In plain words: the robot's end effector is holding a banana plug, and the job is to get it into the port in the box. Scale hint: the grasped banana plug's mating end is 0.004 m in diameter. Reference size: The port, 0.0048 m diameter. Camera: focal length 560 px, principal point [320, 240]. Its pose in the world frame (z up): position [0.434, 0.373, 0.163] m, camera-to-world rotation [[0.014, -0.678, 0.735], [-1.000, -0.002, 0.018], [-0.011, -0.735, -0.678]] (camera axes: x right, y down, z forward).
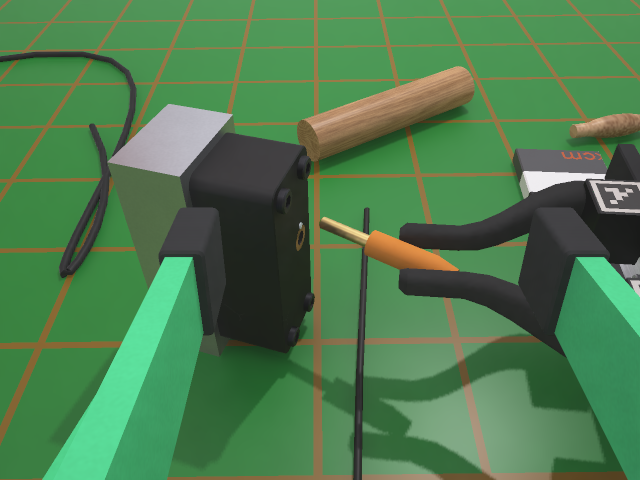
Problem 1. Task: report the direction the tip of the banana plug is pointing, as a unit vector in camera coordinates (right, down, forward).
[-0.84, -0.37, 0.39]
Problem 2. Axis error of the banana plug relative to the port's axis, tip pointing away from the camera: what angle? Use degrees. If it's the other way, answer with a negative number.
10
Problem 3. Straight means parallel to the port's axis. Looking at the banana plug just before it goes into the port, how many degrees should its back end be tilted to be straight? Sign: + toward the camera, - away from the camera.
-10°
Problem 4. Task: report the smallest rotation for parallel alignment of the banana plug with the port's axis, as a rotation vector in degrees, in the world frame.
[-1, 0, 14]
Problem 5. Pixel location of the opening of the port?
[300, 237]
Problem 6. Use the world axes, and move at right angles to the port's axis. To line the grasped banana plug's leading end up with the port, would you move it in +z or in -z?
-z
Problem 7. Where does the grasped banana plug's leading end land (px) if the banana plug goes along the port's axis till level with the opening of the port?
[308, 219]
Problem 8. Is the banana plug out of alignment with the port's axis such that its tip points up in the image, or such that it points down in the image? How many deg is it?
up, 10°
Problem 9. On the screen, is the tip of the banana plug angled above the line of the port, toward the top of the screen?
Yes
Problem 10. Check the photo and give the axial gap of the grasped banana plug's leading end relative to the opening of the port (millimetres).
4 mm
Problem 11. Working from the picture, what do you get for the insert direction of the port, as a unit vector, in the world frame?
[0.30, 0.95, 0.00]
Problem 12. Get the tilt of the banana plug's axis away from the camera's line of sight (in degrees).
66°
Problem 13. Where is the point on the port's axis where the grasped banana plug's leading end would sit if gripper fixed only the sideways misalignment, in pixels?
[313, 240]
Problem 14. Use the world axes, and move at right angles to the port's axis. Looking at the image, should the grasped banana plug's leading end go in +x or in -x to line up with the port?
-x
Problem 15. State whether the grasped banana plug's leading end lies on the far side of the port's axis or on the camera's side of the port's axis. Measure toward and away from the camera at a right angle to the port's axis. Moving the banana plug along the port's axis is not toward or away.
far side
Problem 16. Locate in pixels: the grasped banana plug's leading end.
[321, 221]
